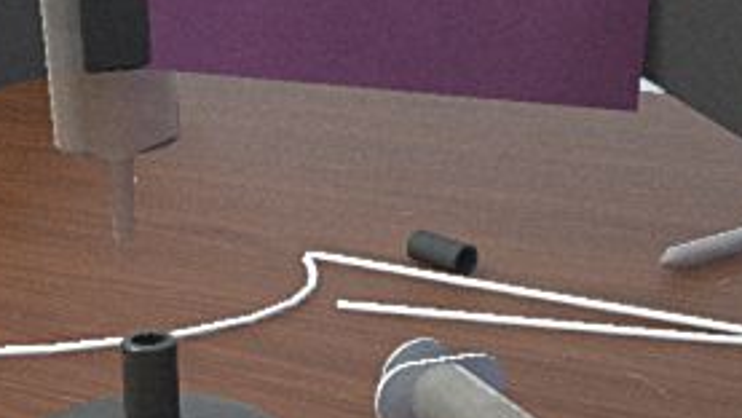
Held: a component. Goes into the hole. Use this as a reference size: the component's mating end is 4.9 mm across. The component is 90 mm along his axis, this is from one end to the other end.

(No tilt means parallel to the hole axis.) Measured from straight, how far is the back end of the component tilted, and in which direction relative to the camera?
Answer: 5°, toward the camera
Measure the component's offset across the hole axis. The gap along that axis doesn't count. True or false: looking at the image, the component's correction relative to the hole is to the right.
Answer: True
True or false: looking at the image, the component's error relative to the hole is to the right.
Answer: False
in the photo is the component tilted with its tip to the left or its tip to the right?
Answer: right
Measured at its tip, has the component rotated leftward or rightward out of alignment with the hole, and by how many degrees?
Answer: Rightward, 2°
